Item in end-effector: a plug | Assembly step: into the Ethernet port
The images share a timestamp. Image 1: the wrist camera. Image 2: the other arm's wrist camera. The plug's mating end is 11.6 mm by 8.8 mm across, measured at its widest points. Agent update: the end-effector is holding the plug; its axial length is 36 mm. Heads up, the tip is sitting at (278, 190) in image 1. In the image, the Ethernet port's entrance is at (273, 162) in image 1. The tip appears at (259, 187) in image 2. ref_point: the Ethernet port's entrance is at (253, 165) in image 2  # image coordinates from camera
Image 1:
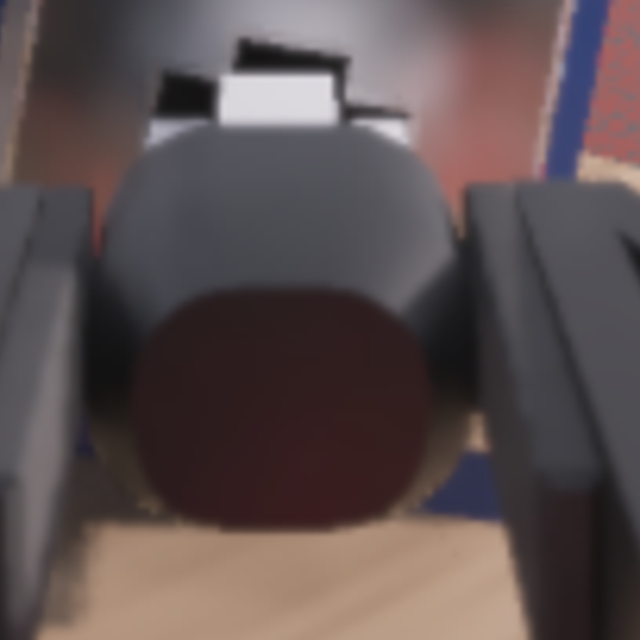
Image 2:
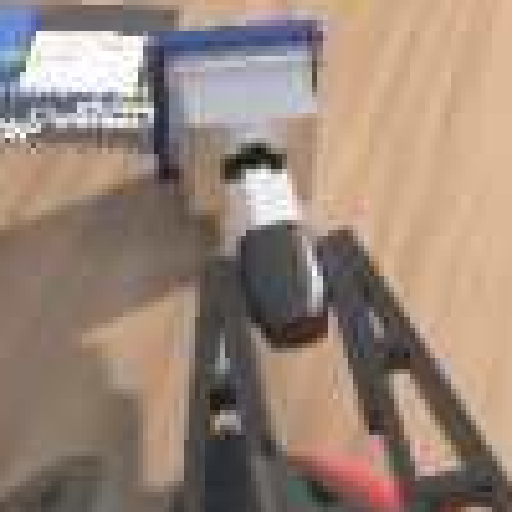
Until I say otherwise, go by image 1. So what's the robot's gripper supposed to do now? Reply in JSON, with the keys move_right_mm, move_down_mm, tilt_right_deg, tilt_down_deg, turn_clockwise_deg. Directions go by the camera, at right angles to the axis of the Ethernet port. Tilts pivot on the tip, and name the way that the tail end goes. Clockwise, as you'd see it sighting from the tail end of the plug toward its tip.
{"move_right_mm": -0.2, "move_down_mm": 0.0, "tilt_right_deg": 0, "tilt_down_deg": 0, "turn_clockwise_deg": 10}
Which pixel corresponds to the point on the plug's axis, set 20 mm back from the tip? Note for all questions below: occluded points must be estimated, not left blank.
(279, 298)
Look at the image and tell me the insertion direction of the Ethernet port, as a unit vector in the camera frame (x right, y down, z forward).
[-0.02, -0.13, 0.99]
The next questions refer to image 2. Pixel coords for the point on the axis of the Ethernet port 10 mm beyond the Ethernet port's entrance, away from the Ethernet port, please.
(262, 201)
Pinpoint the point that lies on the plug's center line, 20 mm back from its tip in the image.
(279, 264)
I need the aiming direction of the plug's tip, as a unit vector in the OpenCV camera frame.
[-0.15, -0.80, 0.59]
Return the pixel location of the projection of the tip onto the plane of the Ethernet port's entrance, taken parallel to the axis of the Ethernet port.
(254, 165)
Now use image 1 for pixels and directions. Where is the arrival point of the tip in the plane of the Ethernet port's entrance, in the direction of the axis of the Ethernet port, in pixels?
(277, 162)
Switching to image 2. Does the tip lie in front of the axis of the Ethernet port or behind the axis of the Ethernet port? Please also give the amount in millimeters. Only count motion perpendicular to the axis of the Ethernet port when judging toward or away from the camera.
0 mm
